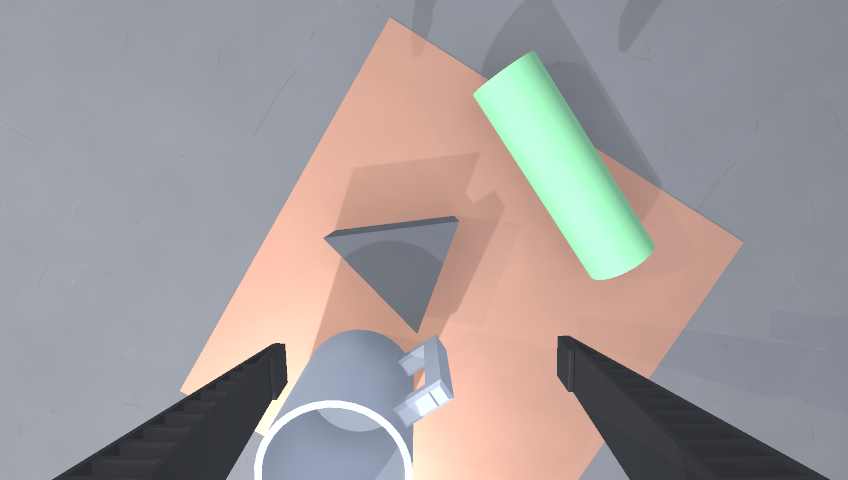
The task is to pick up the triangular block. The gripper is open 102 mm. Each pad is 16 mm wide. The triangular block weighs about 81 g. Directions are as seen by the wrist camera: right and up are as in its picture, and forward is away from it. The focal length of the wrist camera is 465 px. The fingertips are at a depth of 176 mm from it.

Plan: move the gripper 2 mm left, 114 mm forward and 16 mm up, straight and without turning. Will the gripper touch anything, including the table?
No
